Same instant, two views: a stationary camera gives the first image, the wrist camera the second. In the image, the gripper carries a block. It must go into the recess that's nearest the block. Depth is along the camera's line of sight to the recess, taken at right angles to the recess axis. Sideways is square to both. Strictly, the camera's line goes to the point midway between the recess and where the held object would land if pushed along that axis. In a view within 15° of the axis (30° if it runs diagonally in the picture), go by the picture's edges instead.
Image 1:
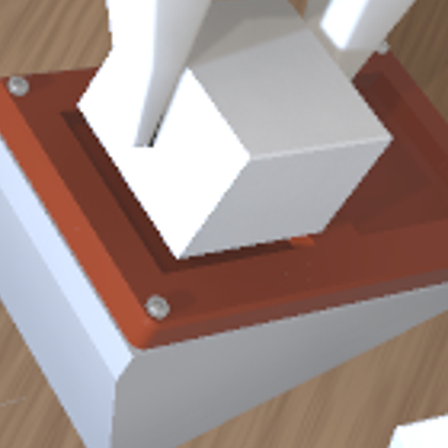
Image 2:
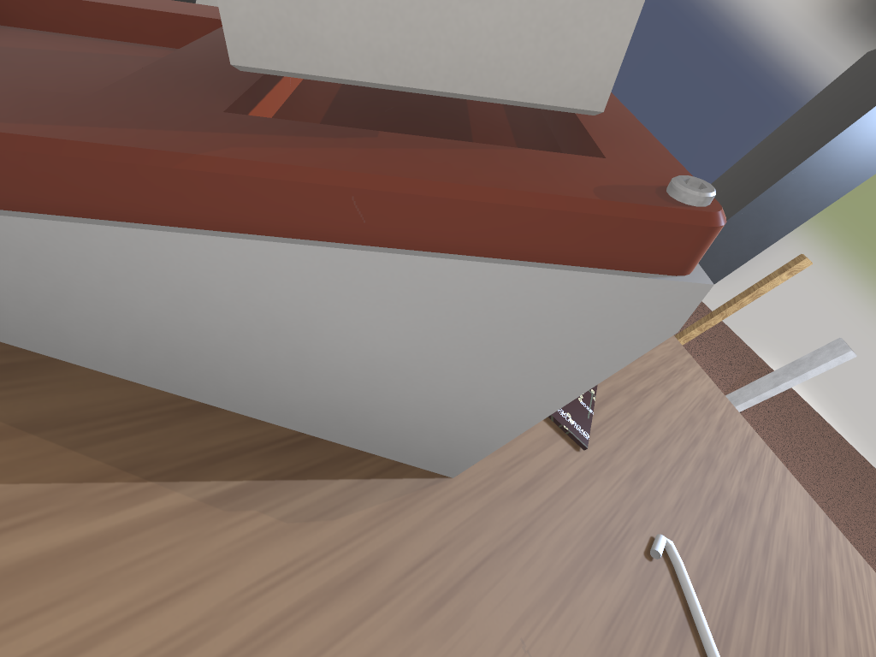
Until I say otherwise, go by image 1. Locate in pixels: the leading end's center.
(198, 170)

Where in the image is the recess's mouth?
(187, 178)

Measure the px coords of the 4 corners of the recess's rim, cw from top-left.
(58, 111), (209, 92), (315, 244), (163, 274)

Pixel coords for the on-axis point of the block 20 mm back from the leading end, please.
(231, 122)

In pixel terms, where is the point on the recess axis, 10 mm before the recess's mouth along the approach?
(203, 154)

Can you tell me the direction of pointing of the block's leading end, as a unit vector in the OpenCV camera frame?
[-0.40, 0.73, 0.56]

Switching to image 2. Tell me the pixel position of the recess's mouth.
(426, 81)

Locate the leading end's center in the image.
(426, 52)

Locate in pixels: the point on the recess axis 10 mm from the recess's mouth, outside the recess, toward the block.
(431, 19)

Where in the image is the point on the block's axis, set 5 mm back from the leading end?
(429, 20)

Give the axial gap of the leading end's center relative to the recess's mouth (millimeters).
5

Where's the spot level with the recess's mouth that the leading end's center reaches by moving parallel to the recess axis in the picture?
(424, 79)

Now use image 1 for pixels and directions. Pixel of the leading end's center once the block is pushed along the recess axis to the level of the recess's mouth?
(190, 181)

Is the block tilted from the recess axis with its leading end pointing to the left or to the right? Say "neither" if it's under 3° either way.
neither

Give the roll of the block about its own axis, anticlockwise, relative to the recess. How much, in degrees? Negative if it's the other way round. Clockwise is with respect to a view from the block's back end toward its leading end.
0.0

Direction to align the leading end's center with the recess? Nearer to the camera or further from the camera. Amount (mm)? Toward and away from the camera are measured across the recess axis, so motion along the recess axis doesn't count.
0 mm

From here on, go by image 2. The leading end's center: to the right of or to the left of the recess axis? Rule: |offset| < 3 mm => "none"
none
